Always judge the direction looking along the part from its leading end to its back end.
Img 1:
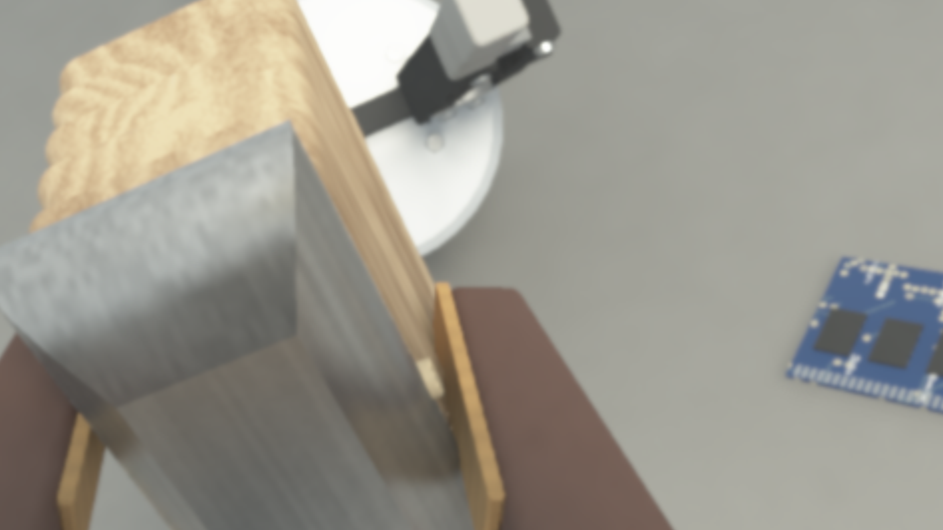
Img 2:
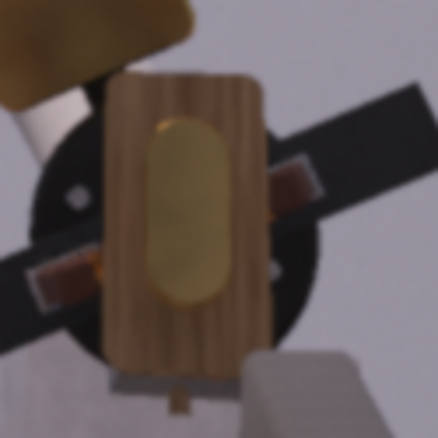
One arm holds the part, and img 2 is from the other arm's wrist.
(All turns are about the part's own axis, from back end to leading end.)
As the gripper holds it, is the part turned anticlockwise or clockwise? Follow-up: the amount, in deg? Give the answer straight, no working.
24.4° clockwise
